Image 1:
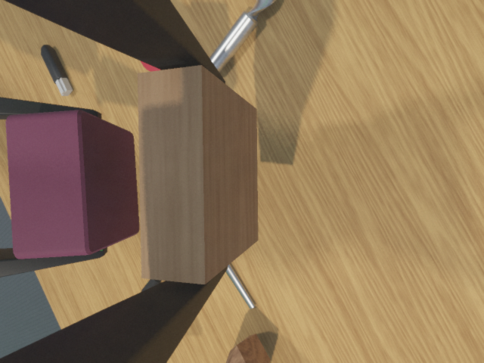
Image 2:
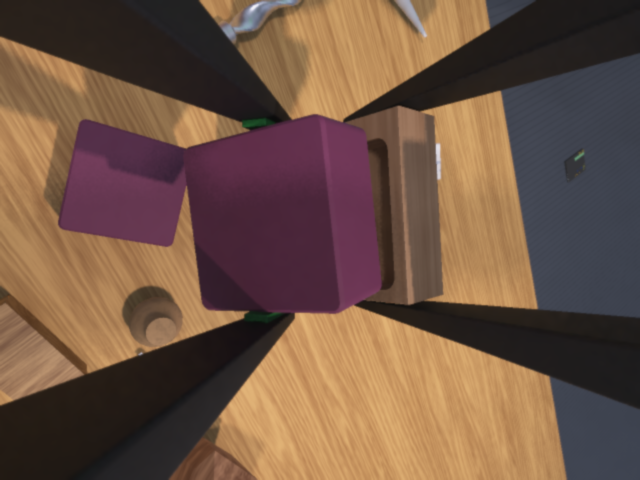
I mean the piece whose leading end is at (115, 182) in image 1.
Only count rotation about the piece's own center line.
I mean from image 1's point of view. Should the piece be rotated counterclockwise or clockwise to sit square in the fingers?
counterclockwise
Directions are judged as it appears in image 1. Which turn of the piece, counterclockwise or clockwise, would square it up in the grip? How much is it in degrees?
5° counterclockwise
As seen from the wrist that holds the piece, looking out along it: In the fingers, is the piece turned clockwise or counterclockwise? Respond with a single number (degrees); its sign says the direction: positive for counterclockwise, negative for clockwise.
5
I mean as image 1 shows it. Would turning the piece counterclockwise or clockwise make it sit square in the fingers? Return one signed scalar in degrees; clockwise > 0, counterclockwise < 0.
-5
